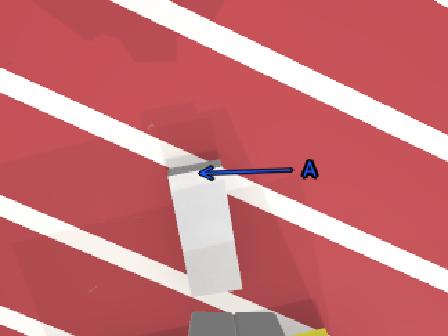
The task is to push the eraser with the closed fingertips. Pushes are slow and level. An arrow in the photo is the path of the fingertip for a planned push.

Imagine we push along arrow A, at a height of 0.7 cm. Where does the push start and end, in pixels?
From [291, 170] to [200, 173]

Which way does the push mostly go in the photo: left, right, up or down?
left

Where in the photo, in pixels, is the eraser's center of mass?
[205, 229]

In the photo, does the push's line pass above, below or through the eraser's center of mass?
Above it

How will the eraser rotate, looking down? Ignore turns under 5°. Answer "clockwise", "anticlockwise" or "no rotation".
anticlockwise
